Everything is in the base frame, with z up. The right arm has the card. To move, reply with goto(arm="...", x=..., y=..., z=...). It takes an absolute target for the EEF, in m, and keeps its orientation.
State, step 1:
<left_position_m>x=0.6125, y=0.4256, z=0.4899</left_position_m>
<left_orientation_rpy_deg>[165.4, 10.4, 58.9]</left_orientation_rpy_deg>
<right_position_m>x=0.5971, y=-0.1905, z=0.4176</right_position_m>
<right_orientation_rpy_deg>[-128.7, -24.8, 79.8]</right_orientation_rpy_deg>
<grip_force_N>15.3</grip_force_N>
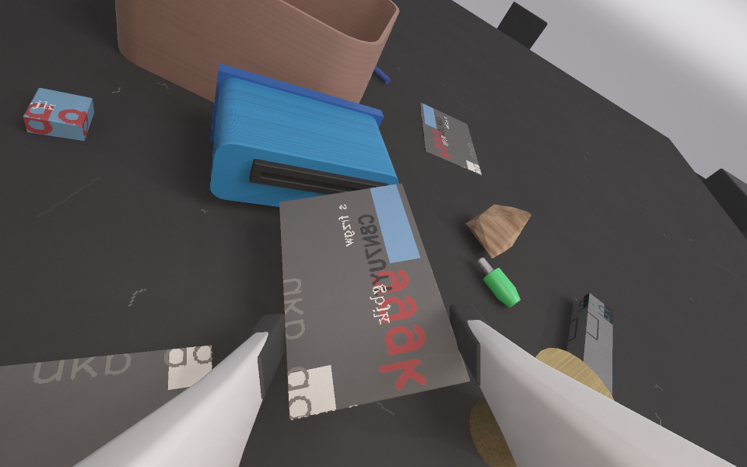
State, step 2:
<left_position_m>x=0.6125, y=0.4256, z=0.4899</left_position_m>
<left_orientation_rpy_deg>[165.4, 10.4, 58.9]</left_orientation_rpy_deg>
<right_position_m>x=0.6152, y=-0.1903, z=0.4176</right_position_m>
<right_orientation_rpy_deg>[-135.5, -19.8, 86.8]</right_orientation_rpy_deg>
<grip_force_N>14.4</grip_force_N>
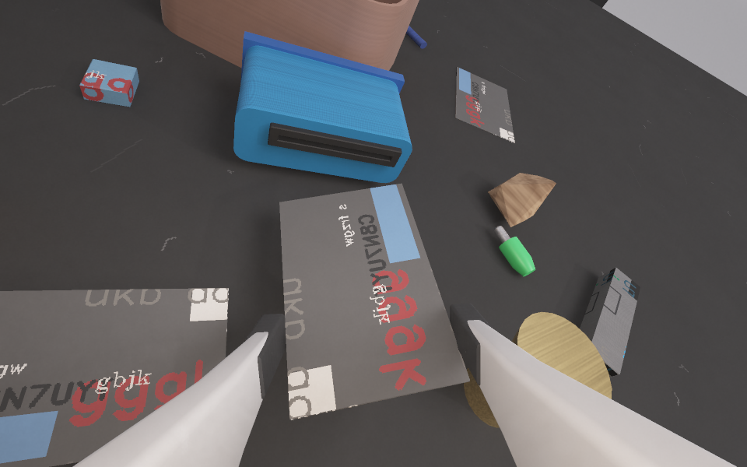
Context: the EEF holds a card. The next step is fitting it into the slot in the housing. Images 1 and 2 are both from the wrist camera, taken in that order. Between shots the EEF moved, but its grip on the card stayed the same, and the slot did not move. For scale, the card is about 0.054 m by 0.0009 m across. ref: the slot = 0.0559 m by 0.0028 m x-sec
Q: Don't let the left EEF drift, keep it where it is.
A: goto(arm="left", x=0.6125, y=0.4256, z=0.4899)
